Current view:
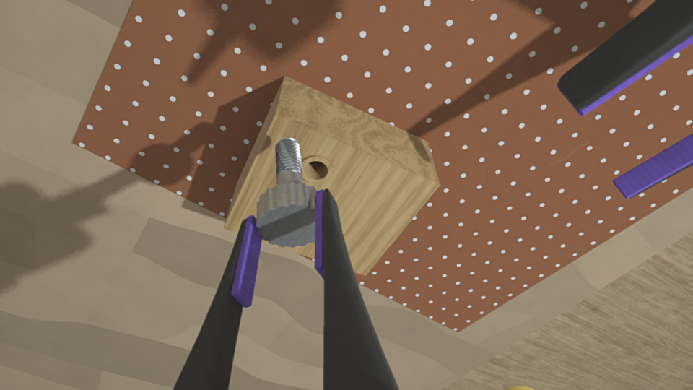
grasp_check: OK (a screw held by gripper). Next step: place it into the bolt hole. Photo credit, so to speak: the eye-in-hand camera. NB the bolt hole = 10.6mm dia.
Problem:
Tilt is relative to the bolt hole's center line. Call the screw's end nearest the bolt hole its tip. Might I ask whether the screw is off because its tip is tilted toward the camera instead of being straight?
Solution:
Yes

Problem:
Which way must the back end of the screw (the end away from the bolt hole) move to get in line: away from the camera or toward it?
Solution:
Toward it

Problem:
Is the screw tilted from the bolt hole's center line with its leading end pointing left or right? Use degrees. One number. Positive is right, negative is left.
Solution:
-9

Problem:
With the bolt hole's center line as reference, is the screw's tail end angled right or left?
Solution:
right

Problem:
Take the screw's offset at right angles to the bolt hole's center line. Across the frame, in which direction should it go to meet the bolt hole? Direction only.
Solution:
right

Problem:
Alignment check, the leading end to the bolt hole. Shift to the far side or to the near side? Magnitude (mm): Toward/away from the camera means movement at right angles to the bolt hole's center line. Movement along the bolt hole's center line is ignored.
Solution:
far side, 20 mm

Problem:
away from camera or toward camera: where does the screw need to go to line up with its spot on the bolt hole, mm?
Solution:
away from camera, 20 mm

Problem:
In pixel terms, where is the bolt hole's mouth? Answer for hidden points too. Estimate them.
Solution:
x=316, y=170

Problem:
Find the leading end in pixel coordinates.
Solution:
x=287, y=146

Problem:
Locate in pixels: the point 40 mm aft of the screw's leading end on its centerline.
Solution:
x=292, y=226

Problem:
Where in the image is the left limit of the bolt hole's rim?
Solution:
x=304, y=169

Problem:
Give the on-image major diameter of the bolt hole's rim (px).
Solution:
23 px

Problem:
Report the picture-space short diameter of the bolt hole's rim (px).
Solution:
19 px

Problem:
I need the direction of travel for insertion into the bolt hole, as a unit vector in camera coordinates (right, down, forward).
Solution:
[-0.01, -0.64, 0.77]

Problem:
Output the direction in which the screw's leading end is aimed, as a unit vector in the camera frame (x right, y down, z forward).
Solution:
[-0.14, -0.75, 0.65]

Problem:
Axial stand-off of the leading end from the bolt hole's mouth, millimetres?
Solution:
14 mm

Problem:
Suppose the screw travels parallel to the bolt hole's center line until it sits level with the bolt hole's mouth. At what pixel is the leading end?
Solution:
x=290, y=128

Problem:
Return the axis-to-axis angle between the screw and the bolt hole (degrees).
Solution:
12 deg
